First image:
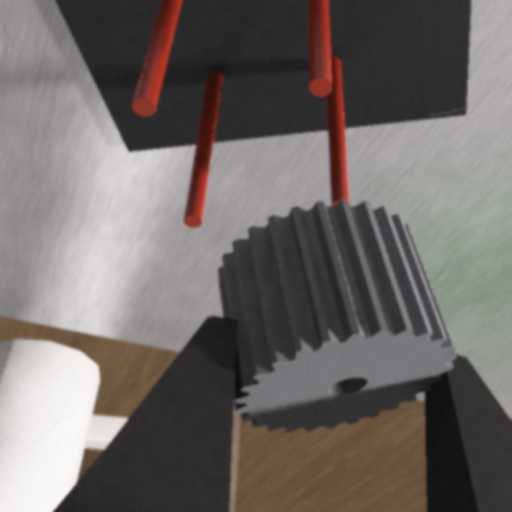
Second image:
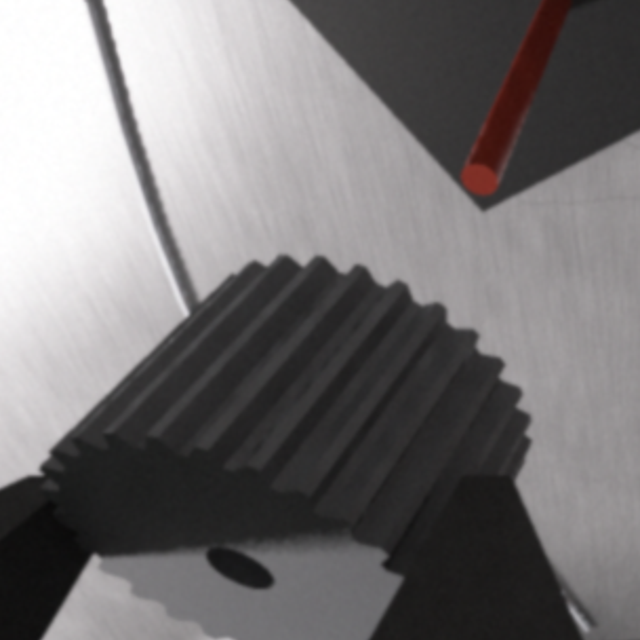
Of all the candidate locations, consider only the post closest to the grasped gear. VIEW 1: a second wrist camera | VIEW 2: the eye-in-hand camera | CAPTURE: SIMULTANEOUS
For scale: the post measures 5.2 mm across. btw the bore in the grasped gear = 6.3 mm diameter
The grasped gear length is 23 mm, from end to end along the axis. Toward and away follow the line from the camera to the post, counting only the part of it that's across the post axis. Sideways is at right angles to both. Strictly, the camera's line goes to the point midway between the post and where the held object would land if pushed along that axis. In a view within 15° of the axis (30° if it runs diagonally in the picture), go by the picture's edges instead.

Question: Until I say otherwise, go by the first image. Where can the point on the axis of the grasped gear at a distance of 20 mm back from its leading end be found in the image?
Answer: (343, 366)
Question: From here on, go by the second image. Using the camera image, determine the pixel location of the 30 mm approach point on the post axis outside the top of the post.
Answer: (421, 312)
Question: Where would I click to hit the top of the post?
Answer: (479, 179)
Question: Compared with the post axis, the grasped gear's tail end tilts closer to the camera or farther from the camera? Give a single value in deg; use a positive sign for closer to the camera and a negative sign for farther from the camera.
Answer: -7
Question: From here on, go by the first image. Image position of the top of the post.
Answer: (320, 87)
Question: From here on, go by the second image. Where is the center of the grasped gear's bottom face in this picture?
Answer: (374, 387)
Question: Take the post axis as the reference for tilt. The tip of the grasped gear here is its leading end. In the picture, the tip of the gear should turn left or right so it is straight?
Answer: left
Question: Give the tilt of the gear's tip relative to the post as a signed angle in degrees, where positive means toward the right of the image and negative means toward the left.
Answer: +10°
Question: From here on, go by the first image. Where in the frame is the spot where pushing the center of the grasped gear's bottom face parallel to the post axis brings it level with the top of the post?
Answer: (313, 97)
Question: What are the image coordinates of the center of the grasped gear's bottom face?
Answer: (316, 262)
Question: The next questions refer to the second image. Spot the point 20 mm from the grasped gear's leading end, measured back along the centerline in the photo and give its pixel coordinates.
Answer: (262, 538)
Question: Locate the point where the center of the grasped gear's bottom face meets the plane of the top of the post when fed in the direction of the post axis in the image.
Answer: (477, 159)
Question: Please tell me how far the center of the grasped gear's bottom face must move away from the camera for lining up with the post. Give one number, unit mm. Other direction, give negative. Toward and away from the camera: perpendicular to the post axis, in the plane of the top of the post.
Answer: 3.0
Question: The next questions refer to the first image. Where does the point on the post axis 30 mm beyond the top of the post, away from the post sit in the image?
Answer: (323, 184)
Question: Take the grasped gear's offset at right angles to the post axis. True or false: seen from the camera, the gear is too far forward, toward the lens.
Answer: False
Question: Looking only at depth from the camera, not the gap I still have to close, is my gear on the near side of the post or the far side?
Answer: It's on the far side.
